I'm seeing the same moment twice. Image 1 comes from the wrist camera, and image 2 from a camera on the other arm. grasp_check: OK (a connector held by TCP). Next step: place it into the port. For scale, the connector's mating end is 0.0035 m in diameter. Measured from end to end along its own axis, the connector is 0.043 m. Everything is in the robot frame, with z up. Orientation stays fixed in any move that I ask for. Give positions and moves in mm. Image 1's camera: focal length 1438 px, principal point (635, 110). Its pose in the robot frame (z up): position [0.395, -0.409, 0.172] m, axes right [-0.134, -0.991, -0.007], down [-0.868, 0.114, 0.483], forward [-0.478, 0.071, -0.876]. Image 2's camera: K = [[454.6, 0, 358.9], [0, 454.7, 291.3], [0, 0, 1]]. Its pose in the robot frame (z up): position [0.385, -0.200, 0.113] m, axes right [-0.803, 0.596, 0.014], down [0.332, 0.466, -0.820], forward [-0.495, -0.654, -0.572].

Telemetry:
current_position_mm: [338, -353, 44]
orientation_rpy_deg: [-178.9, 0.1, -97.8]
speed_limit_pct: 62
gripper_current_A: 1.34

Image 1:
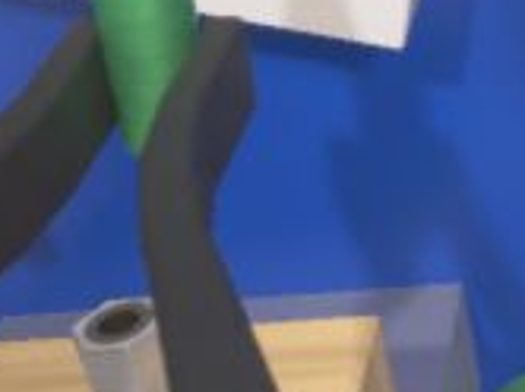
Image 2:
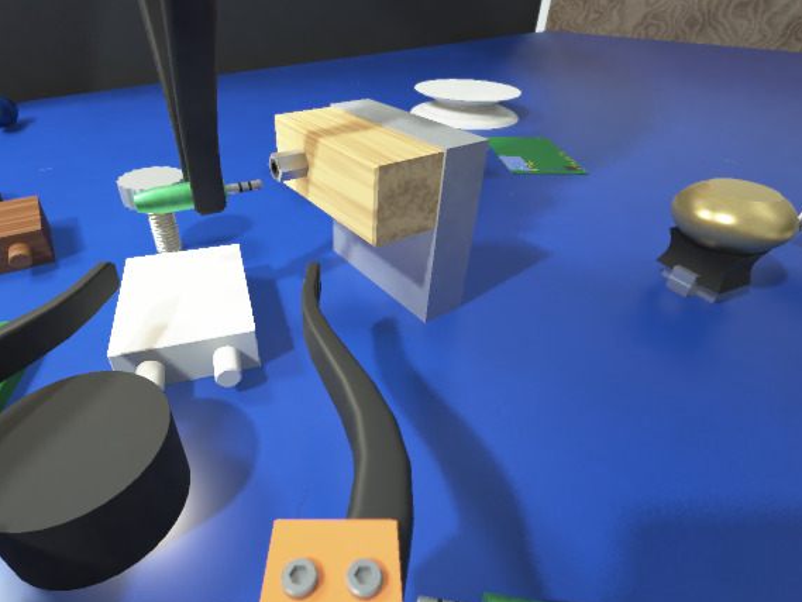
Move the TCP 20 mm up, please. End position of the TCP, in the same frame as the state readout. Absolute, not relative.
[338, -353, 64]
